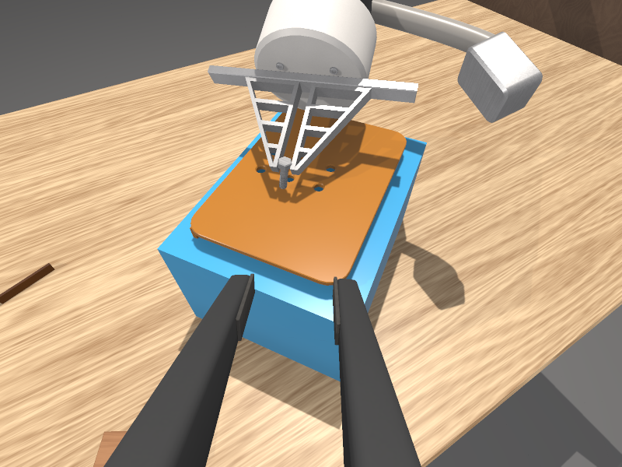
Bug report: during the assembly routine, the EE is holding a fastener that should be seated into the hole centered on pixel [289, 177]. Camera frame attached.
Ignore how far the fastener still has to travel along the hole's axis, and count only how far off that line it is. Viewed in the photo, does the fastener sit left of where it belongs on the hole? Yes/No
Yes
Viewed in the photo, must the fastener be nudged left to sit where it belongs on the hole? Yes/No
No
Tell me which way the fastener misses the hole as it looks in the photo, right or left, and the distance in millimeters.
Left, 4 millimeters
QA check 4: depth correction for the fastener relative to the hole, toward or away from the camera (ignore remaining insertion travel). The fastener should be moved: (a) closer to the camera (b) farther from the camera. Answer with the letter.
b
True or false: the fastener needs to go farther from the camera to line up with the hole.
True
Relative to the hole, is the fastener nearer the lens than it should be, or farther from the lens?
Nearer
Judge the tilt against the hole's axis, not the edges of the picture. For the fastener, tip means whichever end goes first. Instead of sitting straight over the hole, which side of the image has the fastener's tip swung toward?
Left
